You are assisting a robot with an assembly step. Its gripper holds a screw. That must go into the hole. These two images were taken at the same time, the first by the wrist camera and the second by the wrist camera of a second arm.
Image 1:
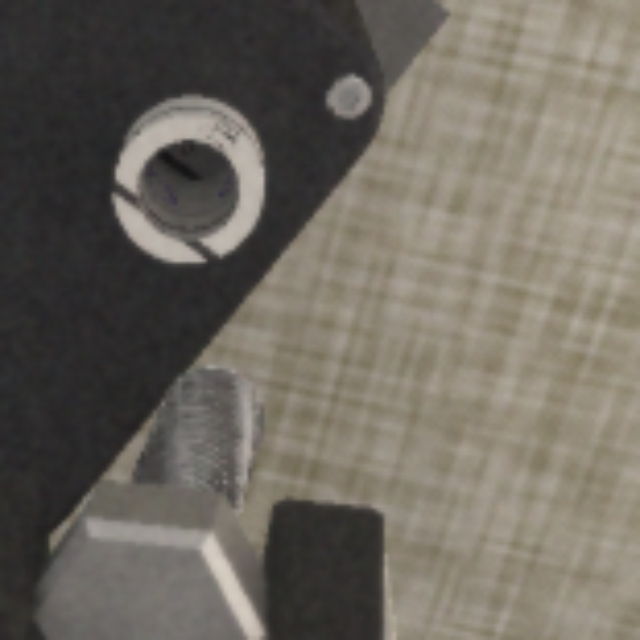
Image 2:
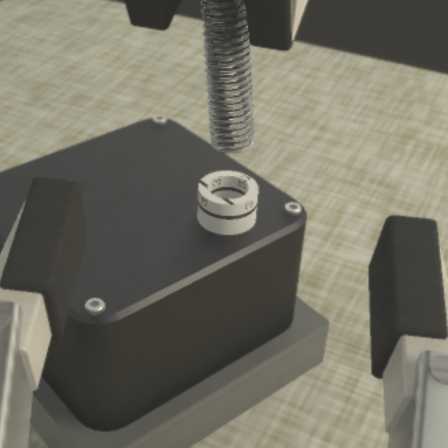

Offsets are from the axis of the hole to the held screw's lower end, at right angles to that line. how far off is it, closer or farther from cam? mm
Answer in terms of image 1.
farther, 15.3 mm
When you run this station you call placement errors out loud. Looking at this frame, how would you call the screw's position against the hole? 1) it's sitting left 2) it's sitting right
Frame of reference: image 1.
2
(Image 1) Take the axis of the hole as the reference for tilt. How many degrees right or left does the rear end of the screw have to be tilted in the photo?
6° right.
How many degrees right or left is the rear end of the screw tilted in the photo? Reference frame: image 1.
6° left.
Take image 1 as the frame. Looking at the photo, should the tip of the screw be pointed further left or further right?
It should be pointed further left.
